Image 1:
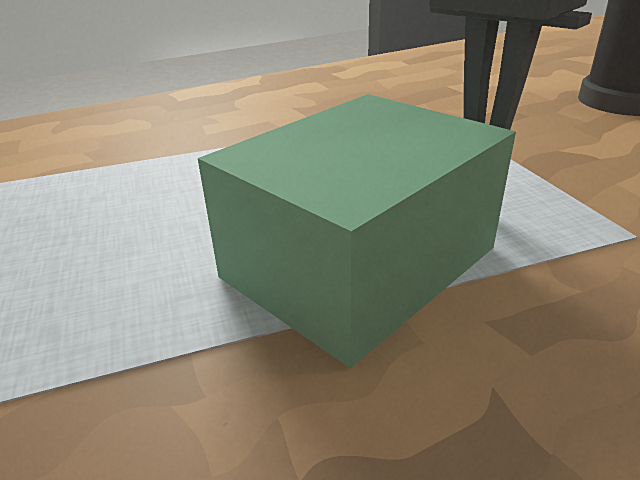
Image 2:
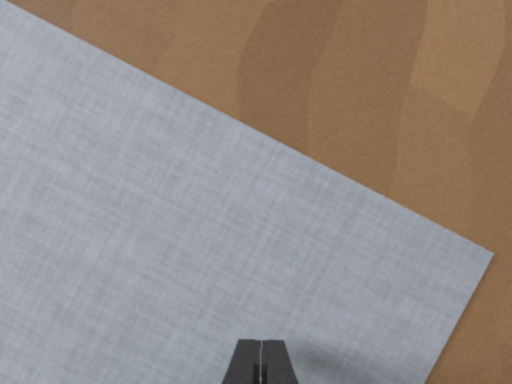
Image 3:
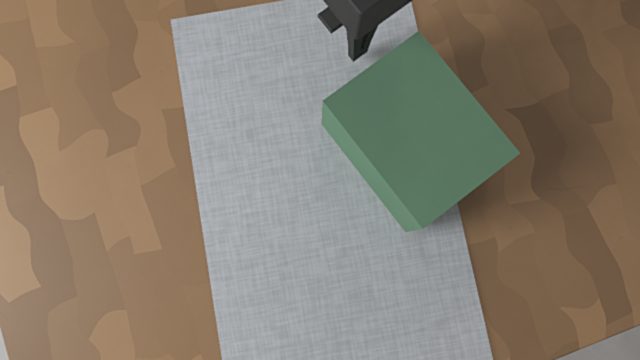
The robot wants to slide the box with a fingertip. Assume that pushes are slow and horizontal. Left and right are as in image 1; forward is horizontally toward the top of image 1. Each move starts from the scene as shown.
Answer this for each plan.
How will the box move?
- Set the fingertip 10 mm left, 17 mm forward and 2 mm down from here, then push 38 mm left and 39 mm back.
It slides along with almost no turn.
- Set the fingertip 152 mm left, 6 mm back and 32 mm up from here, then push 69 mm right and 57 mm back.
It slides along with almost no turn.
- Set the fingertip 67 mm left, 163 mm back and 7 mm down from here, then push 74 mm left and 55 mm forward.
It slides, and turns clockwise by about 40° (seen from above).
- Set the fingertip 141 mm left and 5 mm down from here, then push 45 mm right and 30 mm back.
It slides, and turns clockwise by about 10° (seen from above).
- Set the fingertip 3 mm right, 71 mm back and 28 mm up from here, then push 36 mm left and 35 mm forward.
It slides, and turns counterclockwise by about 20° (seen from above).
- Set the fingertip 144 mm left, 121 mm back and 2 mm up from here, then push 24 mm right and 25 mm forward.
It slides along with almost no turn.
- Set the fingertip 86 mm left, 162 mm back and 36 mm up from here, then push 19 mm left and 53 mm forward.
It slides, and turns clockwise by about 25° (seen from above).
